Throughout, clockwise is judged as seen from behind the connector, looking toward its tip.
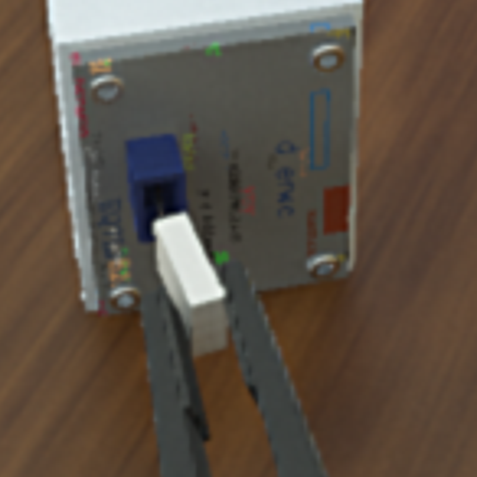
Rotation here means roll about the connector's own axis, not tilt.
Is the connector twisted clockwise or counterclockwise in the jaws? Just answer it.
clockwise
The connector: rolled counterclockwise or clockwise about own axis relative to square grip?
clockwise
